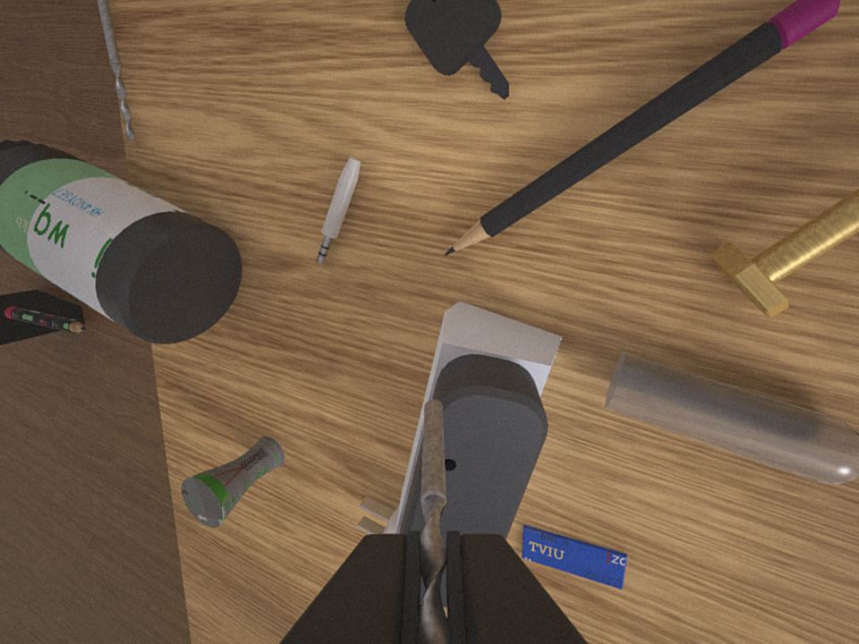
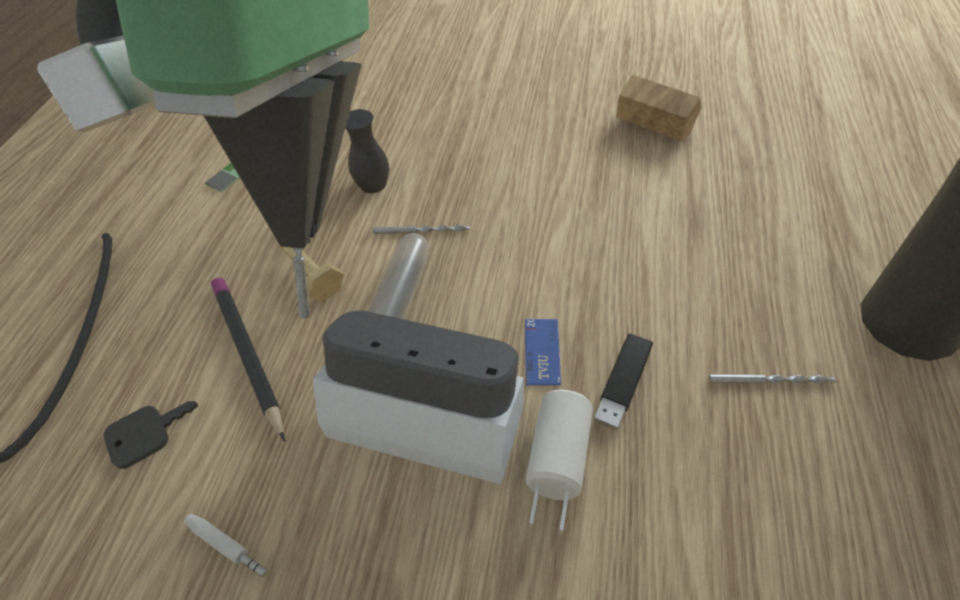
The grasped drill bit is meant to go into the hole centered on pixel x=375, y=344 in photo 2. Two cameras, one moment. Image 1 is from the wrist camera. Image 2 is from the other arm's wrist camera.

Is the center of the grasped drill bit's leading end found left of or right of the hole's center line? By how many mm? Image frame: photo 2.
Left, 28.4 mm
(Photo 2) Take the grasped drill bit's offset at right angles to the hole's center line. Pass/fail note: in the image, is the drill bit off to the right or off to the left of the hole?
Off to the left
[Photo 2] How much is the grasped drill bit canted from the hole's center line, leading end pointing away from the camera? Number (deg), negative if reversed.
-3
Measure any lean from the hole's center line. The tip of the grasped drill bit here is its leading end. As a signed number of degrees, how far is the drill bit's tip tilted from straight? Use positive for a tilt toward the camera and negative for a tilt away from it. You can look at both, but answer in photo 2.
+3°
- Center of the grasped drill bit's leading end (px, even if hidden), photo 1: (433, 406)
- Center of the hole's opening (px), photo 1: (448, 464)
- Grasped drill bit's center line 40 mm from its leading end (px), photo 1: (433, 576)
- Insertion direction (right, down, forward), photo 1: [0.06, -0.38, 0.93]
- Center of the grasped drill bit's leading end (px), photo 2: (304, 316)
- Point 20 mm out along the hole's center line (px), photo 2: (373, 306)
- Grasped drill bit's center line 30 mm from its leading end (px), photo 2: (297, 251)
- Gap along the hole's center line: 14.1 mm
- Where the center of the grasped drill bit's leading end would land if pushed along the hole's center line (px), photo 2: (307, 343)
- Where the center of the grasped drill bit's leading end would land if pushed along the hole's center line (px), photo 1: (436, 375)
